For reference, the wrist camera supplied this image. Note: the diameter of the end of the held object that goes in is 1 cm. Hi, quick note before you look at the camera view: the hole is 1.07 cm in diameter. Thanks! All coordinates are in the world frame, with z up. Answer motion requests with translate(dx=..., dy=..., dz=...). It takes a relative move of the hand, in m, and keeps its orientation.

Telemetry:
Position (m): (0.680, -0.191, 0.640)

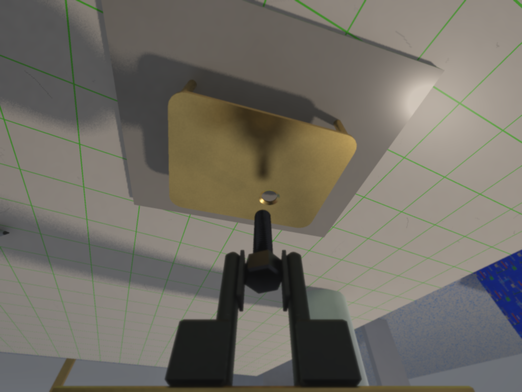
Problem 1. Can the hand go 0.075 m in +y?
translate(dx=0.000, dy=0.075, dz=0.000)

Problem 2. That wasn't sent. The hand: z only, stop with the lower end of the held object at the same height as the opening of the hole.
translate(dx=0.000, dy=0.000, dz=-0.020)
